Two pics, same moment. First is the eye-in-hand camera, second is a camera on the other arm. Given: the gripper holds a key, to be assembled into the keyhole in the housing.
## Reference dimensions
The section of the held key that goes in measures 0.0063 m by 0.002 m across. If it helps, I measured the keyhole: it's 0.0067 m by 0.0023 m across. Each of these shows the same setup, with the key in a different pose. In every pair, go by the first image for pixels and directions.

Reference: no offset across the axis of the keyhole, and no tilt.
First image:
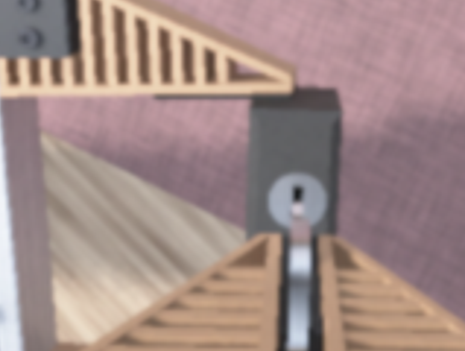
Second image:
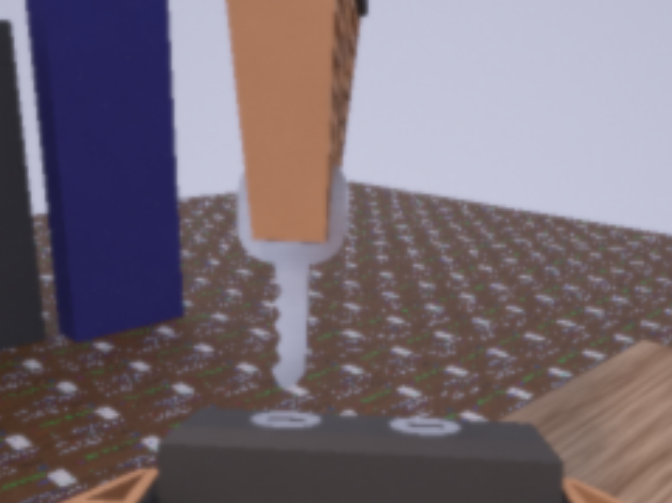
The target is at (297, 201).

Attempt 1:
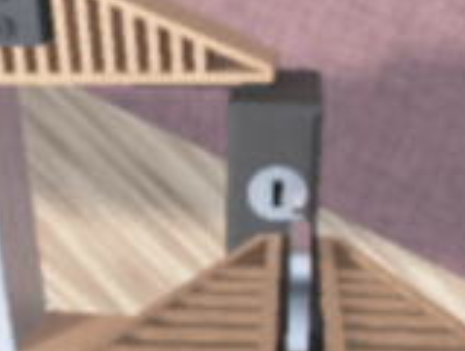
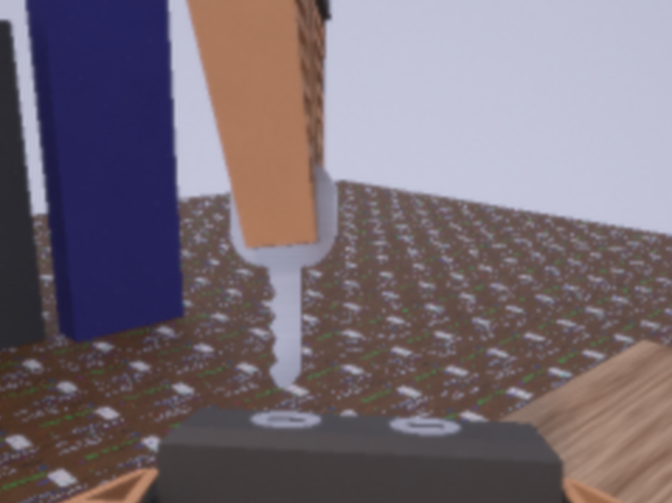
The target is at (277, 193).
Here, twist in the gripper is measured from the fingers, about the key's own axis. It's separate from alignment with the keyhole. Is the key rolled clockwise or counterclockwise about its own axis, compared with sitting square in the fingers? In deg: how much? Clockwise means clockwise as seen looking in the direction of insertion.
0°

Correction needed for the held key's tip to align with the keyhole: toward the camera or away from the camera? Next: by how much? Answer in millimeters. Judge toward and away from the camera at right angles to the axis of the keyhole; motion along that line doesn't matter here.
away, 1.0 mm

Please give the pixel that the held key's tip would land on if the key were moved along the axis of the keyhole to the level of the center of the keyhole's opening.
(297, 189)

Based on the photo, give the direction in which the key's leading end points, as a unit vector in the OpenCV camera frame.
[-0.04, -0.26, 0.97]

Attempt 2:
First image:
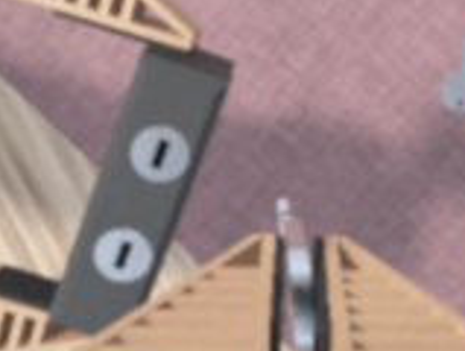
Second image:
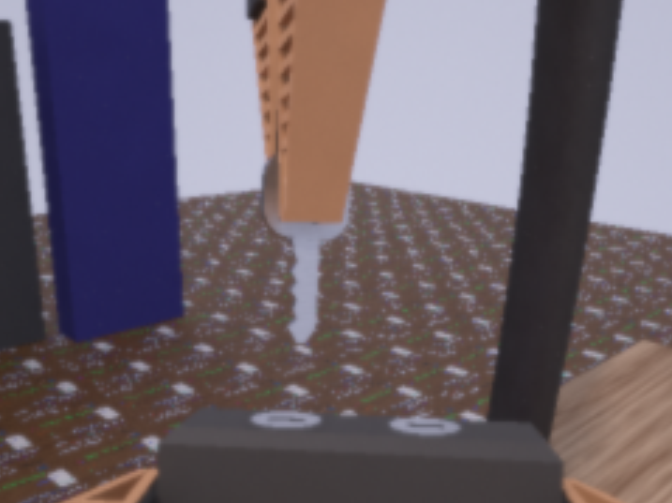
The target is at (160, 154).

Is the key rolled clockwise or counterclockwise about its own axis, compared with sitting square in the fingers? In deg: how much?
counterclockwise, 6°

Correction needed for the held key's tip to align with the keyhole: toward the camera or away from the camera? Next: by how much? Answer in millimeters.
toward, 3.6 mm

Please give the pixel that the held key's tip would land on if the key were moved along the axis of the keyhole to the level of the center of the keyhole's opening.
(280, 187)

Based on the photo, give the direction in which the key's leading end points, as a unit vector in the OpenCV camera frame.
[-0.13, -0.22, 0.97]

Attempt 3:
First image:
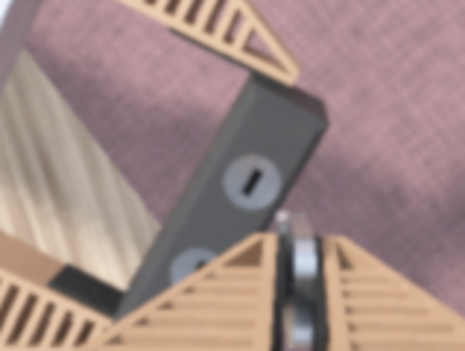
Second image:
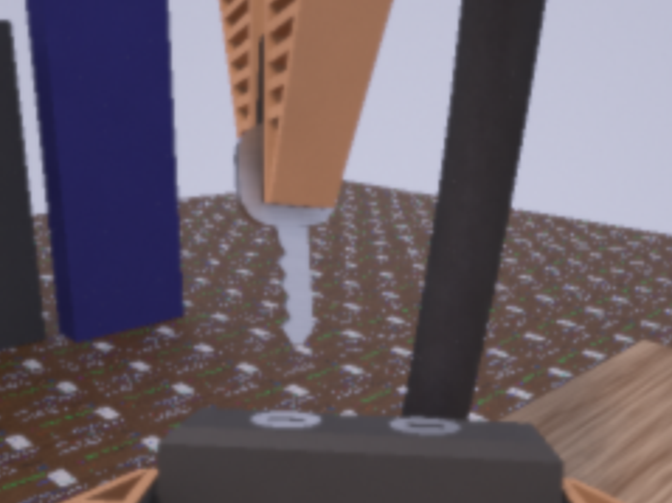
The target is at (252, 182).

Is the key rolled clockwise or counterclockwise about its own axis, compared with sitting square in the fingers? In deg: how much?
0°

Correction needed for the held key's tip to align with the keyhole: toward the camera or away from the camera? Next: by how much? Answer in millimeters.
toward, 3.6 mm

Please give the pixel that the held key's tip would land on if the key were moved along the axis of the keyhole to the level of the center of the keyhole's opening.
(280, 199)

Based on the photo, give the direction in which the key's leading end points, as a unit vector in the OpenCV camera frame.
[-0.14, -0.10, 0.98]

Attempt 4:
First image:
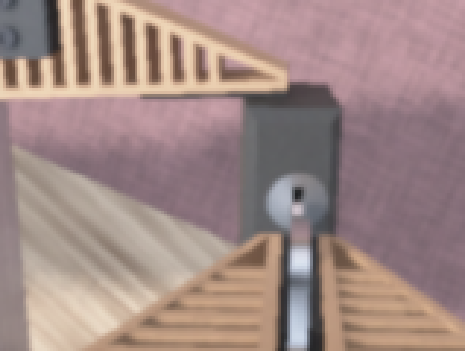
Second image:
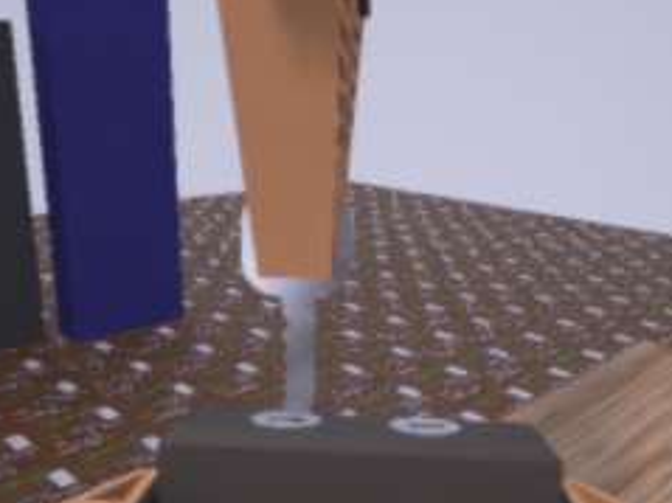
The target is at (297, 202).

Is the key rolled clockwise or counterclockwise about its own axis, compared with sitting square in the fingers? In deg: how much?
0°

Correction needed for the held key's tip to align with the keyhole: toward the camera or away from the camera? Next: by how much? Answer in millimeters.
toward, 1.8 mm

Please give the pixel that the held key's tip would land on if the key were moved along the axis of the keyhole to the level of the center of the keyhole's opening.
(297, 210)

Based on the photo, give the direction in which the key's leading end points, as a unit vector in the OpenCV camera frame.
[-0.03, -0.17, 0.98]

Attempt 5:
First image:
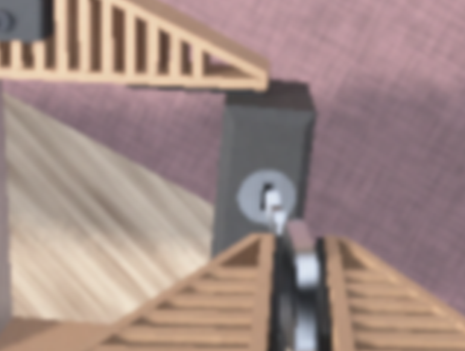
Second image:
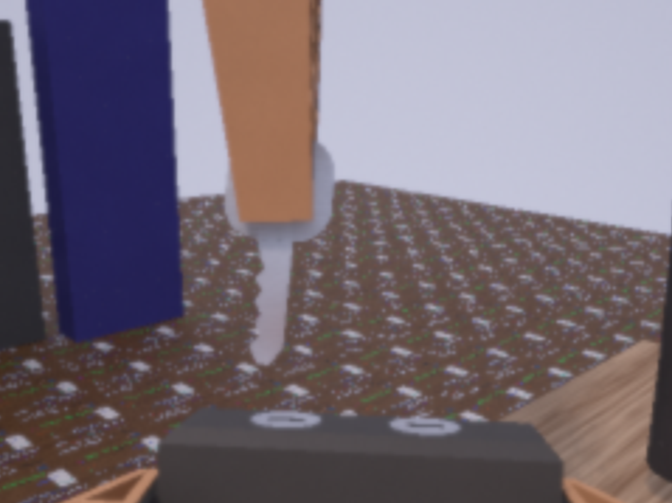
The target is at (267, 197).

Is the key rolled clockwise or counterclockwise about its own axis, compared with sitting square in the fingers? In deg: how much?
clockwise, 1°

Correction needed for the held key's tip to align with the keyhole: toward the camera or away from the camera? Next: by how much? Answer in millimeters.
away, 4.3 mm

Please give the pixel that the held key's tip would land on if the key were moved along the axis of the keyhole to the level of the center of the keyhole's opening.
(268, 178)

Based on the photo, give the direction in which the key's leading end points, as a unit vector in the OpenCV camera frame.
[-0.20, -0.30, 0.93]
